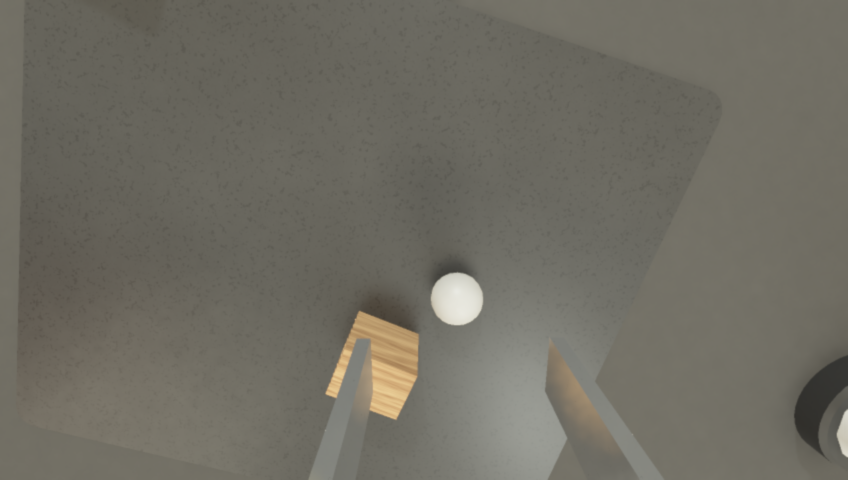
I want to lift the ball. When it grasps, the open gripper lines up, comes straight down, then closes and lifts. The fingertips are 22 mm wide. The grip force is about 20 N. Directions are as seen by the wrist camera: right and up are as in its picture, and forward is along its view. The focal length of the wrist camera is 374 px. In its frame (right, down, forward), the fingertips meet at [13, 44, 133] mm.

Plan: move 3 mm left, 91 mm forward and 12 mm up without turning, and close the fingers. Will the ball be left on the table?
Yes.

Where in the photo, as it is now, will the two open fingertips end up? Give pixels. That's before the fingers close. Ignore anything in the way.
[387, 294] and [491, 293]

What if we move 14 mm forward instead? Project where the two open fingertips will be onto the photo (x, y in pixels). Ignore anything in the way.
[377, 352] and [534, 351]

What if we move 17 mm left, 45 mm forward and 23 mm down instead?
[349, 380] and [479, 380]

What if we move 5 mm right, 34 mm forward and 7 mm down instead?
[392, 355] and [531, 354]

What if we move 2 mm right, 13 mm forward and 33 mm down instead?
[382, 438] and [541, 438]
